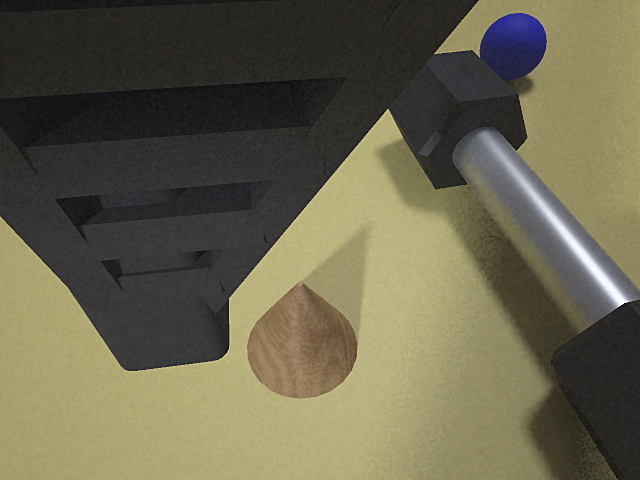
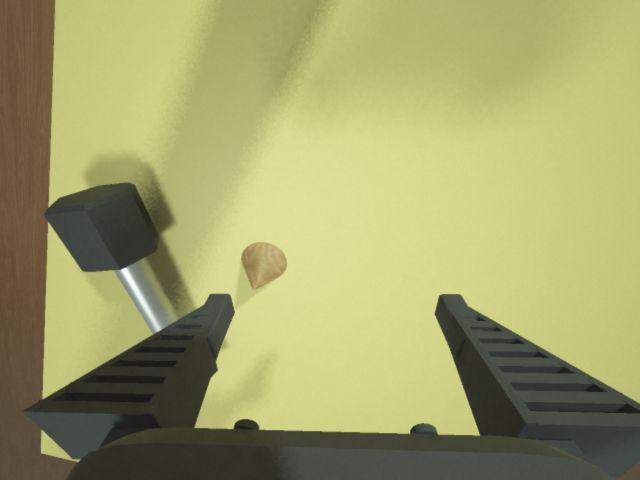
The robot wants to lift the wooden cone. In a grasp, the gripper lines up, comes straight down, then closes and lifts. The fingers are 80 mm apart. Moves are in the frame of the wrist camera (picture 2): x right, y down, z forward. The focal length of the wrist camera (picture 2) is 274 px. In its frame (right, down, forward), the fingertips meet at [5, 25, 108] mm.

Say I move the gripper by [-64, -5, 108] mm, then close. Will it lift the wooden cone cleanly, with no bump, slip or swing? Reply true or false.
false

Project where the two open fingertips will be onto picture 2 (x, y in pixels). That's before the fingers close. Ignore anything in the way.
[195, 265] and [295, 265]

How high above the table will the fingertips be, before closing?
22 mm
